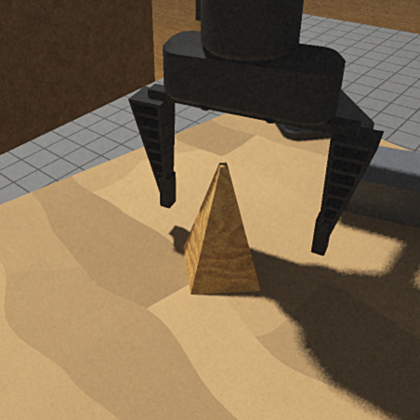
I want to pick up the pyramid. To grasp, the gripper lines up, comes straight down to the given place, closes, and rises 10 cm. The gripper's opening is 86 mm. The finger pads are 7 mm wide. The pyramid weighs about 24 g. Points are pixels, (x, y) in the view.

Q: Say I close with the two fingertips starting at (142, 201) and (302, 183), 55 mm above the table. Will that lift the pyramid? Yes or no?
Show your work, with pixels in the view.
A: Way in: clear.
The fingers overlap it by 17 mm from their tips.
Width at the pads: 12 mm
Once gripped, the pads press on it about 15° from head-on.
Weight: about 24 g
Center of mass: (220, 241), 1 mm horizontally from the middle of where it's gripped
The pads can hold that.
Answer: Yes
